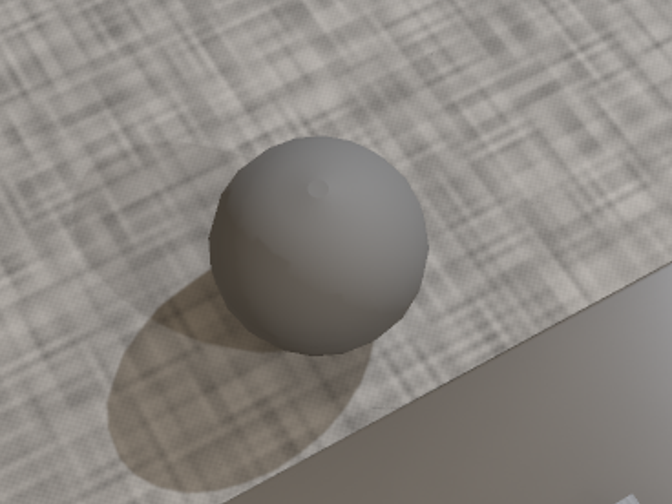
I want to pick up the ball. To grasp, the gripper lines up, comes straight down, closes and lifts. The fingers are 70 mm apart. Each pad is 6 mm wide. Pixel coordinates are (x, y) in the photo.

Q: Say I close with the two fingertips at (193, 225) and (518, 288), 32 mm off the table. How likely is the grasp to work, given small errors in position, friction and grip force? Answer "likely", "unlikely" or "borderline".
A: borderline
